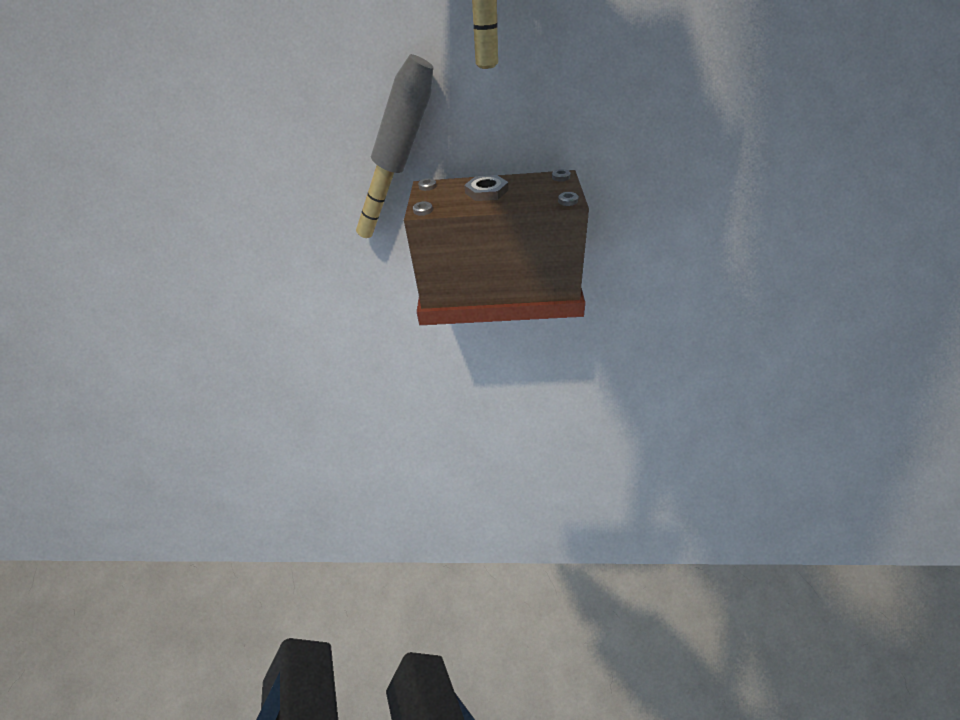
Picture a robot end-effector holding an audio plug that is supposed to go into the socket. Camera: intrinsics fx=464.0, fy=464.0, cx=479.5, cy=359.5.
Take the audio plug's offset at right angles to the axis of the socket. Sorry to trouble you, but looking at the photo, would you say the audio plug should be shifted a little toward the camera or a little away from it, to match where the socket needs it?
toward
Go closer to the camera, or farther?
Closer.
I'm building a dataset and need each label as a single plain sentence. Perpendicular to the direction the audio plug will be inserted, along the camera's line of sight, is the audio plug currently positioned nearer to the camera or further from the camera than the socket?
It is positioned further from the camera.
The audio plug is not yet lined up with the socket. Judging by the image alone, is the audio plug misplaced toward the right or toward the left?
Toward the right
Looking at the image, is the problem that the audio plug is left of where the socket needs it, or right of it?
It's right of it.
